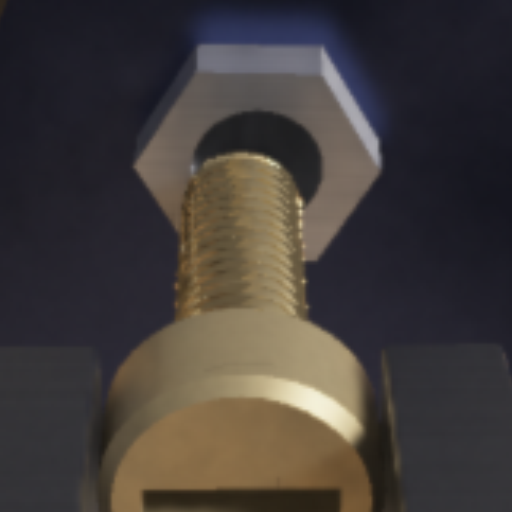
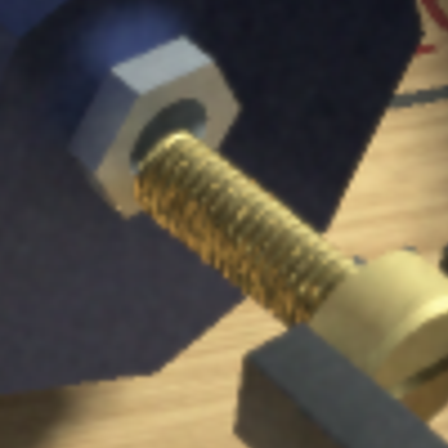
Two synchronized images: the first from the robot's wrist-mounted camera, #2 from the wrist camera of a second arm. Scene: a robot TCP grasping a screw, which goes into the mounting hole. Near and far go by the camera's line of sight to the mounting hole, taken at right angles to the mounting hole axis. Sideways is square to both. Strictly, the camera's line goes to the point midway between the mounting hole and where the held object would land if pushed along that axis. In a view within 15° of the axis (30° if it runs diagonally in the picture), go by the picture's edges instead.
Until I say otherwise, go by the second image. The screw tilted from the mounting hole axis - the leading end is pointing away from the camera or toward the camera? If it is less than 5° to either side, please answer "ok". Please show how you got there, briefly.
If it were straight, the screw would be seen about 57° from end-on
It's seen about 57° from end-on
Its tail end leans 57 - 57 = 0°
Final answer: ok
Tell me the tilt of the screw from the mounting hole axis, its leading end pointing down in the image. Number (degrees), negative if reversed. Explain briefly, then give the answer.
Leading end at [164, 169]
30 mm back along its center line: [354, 323]
If it were straight, that would be at [351, 327]
The difference has a component of 5.8 px up in the image
At about 9.77 px/mm, that's 5.8 / 9.77 = 0.6 mm
Its tail end leans asin(0.6 / 30) = 1° that way, so its leading end points down in the image
Final answer: +1
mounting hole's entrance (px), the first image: [257, 168]
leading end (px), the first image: [240, 202]
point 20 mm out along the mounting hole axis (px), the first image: [255, 301]
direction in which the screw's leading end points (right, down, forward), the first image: [-0.02, -0.46, 0.89]
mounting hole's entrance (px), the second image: [168, 140]
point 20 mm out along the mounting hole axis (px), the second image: [290, 243]
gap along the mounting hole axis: 1.3 mm
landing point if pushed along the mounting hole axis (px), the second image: [157, 162]
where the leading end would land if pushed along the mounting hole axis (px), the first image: [240, 194]
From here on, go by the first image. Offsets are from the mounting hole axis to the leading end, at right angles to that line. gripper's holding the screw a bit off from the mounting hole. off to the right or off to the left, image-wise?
to the left
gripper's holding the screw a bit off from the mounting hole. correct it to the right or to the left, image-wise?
to the right
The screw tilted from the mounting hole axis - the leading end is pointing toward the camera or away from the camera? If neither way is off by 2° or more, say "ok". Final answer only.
ok
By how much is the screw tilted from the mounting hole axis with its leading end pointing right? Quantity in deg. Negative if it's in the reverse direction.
-1
